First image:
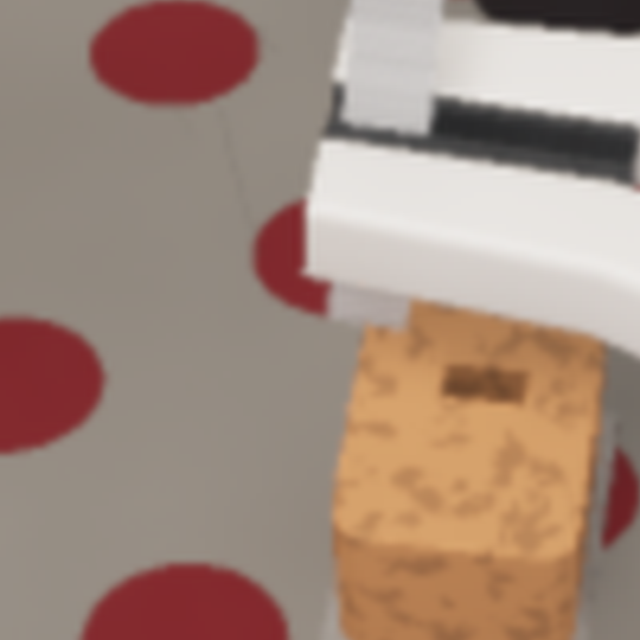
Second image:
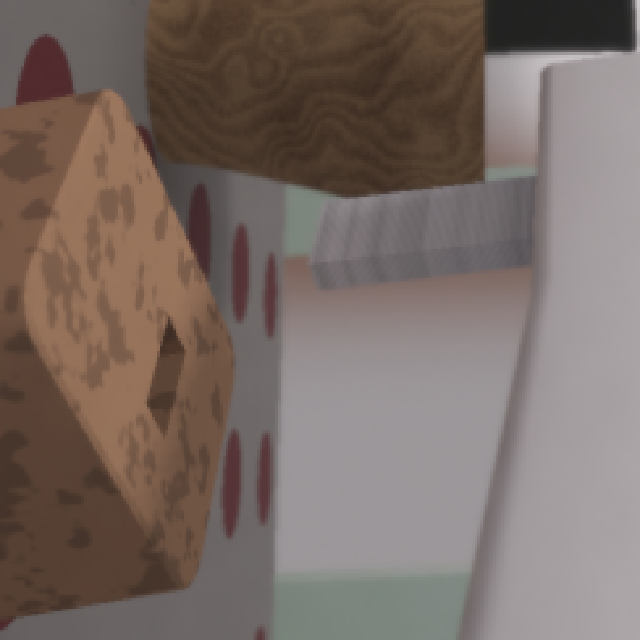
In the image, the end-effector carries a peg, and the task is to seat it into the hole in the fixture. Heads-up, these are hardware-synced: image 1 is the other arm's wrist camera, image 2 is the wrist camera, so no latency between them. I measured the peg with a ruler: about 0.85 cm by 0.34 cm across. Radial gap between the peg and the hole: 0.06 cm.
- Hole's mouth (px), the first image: (485, 384)
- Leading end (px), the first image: (369, 311)
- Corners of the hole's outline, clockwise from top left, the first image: (445, 363), (529, 372), (524, 405), (440, 396)
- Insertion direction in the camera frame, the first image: [0.04, 0.52, 0.85]
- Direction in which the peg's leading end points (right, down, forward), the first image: [-0.04, 0.51, 0.86]
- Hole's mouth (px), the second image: (166, 376)
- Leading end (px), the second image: (320, 245)
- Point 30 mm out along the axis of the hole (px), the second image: (513, 316)
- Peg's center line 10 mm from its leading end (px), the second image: (425, 232)
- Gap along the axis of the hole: 12 mm
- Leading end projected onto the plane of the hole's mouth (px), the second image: (191, 267)
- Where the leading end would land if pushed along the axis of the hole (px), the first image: (372, 374)

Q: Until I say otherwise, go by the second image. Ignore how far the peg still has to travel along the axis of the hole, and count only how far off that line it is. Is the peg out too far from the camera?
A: Yes

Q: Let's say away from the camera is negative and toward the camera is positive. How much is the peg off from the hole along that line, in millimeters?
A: -9 mm

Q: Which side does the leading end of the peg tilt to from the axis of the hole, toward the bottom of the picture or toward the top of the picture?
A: Up

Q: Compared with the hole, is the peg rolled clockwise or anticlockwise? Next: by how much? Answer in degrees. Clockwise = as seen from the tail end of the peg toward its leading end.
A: 0 degrees

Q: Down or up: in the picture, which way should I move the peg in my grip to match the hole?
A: down

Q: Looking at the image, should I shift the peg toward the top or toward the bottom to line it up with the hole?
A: Shift it toward the bottom of the image.

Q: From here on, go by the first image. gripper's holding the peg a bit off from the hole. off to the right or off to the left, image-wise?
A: to the left

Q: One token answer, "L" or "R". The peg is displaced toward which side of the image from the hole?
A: L
